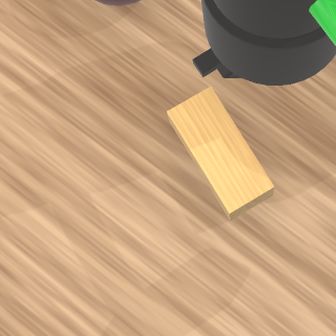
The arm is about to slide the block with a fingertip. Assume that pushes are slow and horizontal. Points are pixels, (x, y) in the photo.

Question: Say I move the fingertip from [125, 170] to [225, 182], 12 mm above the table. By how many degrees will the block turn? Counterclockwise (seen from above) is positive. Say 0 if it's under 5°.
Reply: 20
